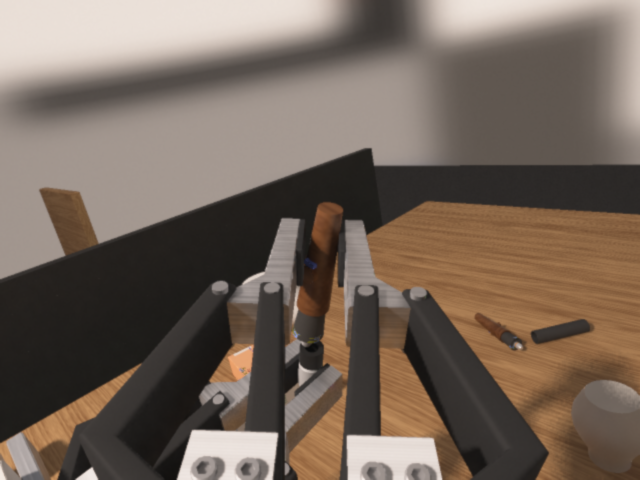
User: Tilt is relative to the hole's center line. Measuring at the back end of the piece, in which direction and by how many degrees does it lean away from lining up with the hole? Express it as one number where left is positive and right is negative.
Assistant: -5°

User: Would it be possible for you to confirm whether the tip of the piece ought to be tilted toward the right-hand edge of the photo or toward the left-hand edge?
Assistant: It ought to be tilted toward the right-hand edge.

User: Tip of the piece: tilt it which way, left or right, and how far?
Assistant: 5° to the right

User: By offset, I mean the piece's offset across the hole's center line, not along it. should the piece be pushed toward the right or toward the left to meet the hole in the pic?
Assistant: toward the right

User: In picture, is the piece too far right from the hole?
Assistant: No

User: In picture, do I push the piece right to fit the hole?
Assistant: Yes
